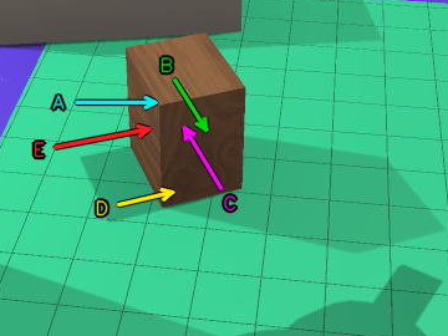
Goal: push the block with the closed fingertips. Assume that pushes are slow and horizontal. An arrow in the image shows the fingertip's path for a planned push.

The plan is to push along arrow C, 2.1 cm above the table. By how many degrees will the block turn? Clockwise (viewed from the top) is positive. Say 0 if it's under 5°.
0
